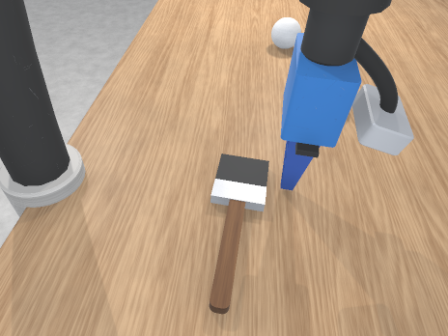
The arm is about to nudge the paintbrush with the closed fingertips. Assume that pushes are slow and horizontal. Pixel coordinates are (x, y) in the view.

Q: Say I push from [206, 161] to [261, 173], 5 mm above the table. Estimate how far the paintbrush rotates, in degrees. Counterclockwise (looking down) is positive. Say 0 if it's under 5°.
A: -28
